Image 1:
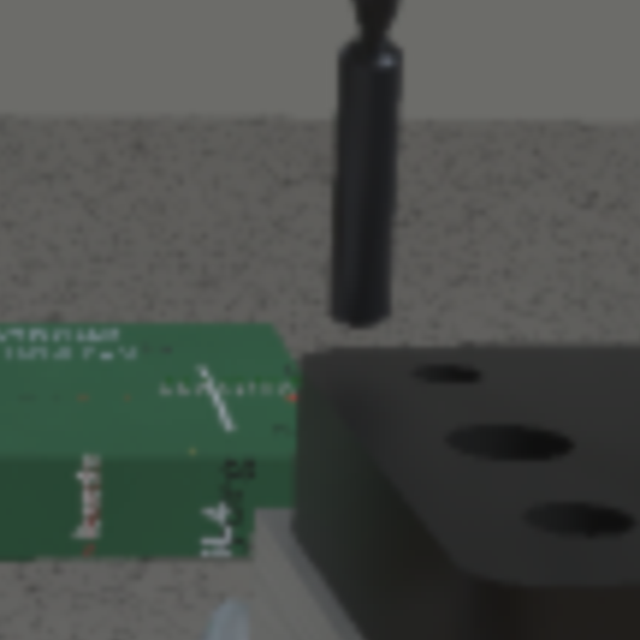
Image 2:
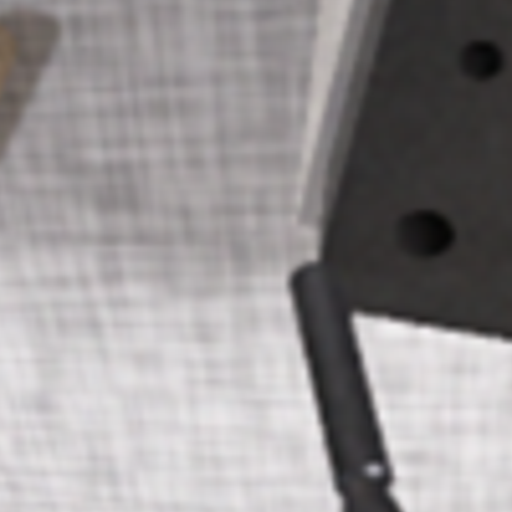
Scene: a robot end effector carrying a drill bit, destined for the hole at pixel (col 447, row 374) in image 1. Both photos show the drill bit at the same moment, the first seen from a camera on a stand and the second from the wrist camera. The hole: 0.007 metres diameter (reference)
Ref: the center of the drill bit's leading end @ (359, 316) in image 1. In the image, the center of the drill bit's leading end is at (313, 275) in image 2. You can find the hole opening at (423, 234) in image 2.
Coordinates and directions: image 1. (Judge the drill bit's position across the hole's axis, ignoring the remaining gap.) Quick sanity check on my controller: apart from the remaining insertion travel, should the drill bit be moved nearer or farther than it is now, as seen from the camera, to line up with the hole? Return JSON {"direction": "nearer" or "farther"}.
{"direction": "nearer"}

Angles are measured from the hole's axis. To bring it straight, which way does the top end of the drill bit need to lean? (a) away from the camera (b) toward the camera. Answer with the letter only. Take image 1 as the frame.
a

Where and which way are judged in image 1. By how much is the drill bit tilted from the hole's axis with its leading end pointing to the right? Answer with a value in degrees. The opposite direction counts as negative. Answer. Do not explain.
0

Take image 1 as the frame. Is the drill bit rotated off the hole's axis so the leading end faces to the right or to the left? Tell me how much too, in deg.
0°

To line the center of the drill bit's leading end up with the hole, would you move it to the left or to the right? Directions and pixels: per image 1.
Right
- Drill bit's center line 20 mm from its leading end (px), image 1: (367, 131)
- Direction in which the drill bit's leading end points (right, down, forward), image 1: [-0.01, 0.83, 0.55]
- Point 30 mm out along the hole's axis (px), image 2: (426, 435)
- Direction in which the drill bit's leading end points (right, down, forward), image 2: [-0.22, -0.66, 0.72]
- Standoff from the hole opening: 3.0 mm
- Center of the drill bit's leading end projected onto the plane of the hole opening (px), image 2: (315, 258)
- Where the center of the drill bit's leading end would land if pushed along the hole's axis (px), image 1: (357, 345)

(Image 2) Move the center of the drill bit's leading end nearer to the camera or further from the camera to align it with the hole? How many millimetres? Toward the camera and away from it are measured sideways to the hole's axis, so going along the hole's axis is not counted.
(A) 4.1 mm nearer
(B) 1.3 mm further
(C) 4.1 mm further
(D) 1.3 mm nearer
A

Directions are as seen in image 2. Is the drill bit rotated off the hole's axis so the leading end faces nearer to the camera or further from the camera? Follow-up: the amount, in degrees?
7° nearer

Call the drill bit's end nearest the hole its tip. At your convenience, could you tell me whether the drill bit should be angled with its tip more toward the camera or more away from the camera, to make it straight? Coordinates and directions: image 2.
Away
